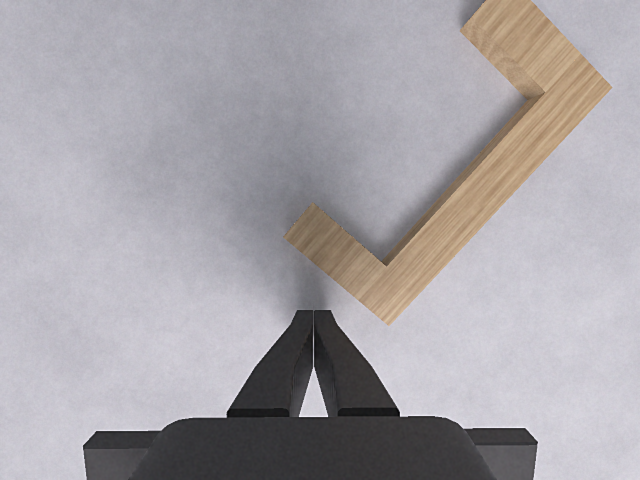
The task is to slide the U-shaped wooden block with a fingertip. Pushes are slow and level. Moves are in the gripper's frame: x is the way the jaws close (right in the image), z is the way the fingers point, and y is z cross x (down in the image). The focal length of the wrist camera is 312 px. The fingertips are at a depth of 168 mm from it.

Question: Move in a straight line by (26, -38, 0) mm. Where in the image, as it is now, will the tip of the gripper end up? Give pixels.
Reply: (363, 262)

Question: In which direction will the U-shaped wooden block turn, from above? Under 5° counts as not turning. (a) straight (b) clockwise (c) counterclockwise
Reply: a

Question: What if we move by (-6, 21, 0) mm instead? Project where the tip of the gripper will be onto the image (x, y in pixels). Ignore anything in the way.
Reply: (301, 367)

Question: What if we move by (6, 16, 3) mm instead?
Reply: (324, 355)
